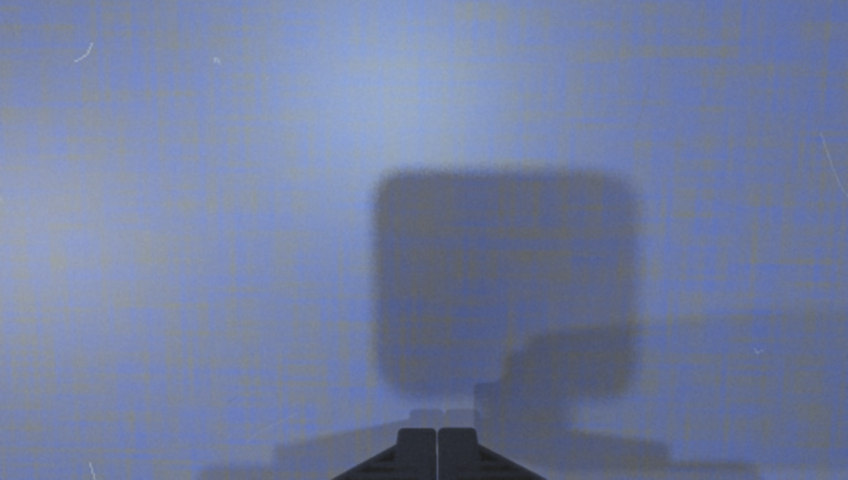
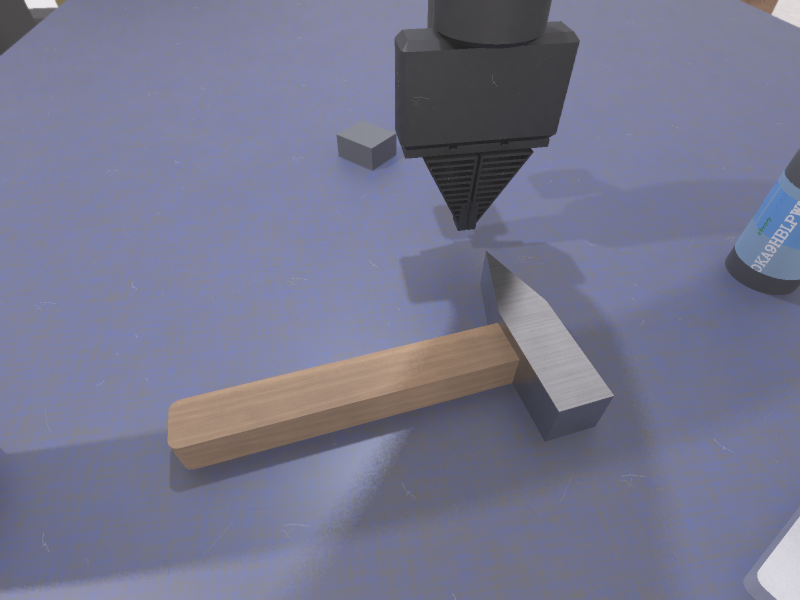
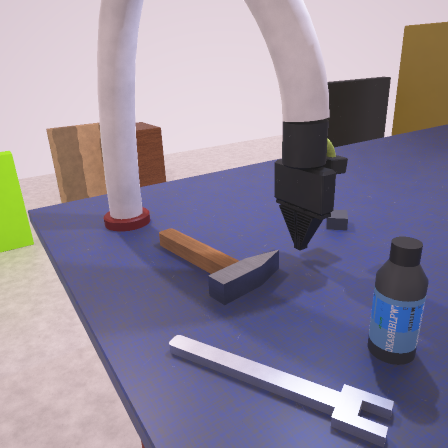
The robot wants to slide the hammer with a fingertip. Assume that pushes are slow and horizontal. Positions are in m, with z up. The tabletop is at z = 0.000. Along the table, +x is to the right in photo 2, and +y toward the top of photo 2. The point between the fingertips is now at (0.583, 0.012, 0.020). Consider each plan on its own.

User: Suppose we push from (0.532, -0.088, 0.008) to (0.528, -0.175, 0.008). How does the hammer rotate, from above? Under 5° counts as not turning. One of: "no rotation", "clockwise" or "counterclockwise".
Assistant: counterclockwise

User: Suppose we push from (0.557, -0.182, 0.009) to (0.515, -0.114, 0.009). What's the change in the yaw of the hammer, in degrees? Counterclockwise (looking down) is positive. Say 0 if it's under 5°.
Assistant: -23

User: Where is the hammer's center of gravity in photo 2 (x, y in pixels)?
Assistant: (517, 352)
